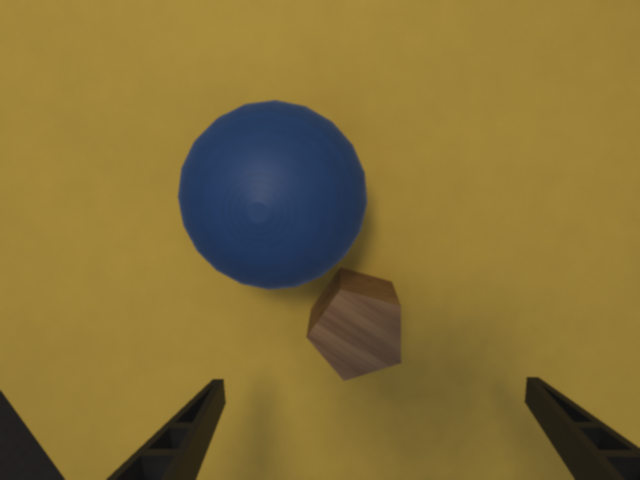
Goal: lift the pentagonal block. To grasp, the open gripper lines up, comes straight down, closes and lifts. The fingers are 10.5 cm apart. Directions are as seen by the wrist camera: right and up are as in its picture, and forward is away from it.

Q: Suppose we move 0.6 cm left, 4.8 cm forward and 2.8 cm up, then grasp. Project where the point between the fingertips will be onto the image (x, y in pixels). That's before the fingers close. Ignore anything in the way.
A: (347, 293)

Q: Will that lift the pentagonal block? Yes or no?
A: Yes

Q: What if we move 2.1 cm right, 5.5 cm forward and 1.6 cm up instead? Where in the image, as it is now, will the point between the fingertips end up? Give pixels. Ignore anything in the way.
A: (402, 316)
